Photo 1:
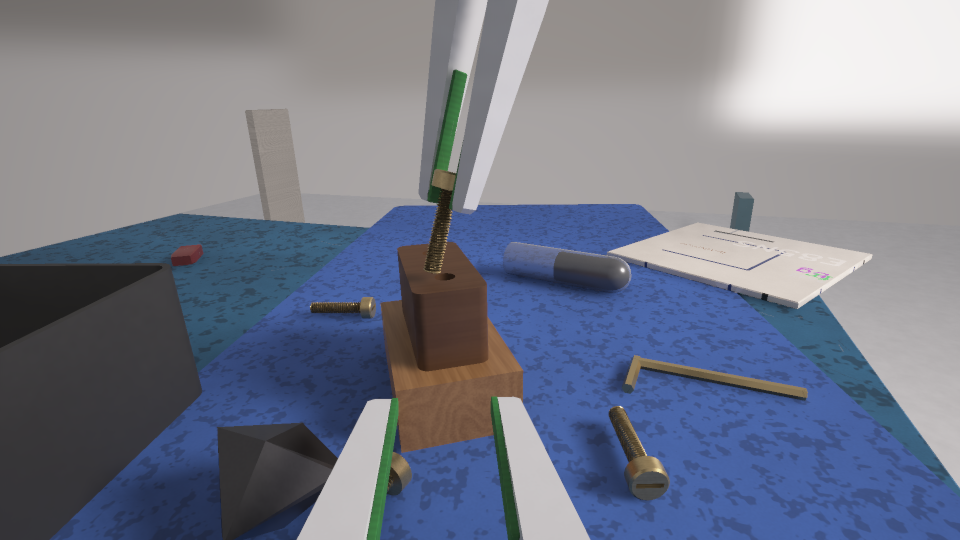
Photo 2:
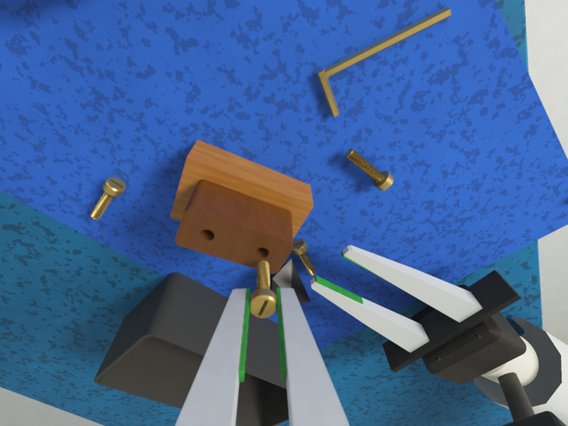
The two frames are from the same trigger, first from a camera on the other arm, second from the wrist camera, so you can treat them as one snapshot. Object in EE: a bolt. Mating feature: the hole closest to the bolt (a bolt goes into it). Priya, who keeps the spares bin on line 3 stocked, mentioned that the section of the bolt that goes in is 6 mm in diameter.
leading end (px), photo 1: [431, 271]
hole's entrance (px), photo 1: [444, 276]
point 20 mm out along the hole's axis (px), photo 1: [441, 219]
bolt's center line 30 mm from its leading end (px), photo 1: [450, 182]
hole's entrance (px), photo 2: [262, 252]
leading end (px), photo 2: [263, 265]
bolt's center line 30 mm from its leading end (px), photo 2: [263, 302]
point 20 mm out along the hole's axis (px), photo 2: [259, 283]
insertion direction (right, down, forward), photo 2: [-0.01, -0.59, 0.81]
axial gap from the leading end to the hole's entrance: 3.5 mm
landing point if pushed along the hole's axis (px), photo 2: [263, 260]
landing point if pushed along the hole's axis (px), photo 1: [432, 281]
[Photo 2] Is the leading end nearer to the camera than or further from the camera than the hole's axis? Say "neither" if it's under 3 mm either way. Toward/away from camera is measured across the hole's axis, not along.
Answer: further
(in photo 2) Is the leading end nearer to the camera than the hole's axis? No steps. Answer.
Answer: no
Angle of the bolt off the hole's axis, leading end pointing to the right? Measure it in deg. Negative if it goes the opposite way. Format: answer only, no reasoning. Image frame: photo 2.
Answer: -2
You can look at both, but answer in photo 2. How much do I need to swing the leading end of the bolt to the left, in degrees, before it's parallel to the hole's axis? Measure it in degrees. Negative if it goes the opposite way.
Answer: -2
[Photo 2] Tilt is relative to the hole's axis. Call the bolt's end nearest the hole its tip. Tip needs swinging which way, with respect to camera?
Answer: Toward the camera.
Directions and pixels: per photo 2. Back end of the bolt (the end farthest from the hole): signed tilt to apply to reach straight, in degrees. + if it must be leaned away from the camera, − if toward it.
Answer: 16°
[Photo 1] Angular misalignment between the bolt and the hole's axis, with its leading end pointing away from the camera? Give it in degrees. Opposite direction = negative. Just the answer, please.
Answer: -6
